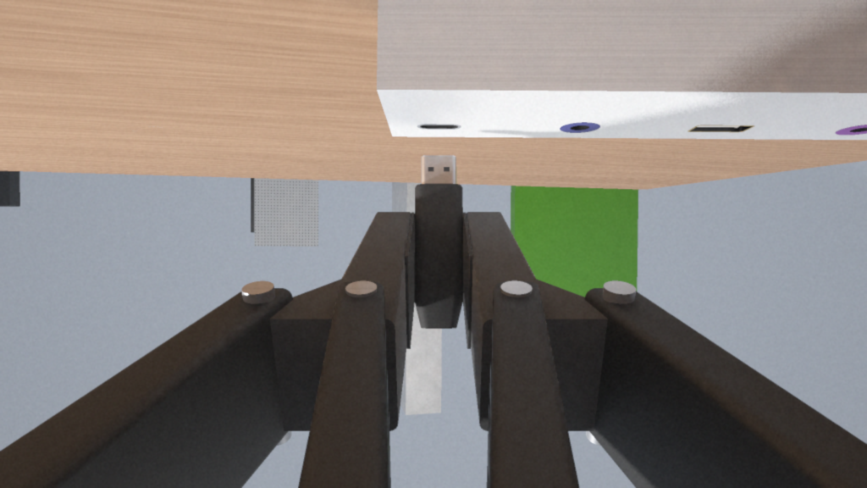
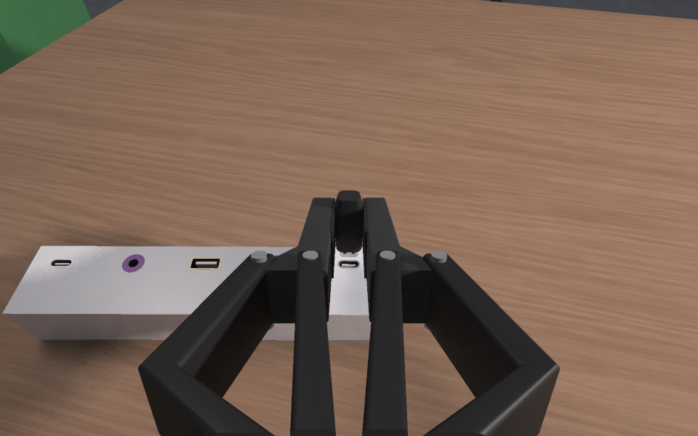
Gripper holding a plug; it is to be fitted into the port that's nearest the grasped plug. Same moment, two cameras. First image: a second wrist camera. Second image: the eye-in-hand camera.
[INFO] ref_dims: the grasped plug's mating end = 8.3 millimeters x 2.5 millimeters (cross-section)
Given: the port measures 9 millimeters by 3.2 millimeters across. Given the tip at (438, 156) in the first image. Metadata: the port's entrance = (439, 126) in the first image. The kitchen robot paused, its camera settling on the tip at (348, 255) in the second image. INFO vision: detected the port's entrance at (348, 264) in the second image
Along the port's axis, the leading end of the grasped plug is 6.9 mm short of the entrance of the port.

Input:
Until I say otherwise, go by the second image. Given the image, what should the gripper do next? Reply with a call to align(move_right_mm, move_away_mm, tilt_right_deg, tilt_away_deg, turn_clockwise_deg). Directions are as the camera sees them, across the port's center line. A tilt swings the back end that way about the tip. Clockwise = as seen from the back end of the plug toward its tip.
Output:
align(0.0, -0.4, 0, 0, 0)
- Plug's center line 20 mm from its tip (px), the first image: (438, 241)
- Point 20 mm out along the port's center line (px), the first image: (438, 211)
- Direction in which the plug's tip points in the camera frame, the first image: [0.00, -1.00, 0.06]
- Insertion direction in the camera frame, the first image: [0.01, -1.00, 0.05]
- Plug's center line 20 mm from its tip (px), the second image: (348, 227)
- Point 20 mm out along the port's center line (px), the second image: (349, 238)
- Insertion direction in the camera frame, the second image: [-0.01, 0.63, 0.78]
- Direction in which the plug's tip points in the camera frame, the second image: [0.00, 0.63, 0.78]
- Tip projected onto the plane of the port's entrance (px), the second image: (348, 263)
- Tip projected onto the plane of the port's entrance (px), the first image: (439, 127)
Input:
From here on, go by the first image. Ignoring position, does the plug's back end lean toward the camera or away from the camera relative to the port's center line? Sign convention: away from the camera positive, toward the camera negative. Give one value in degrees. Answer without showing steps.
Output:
0
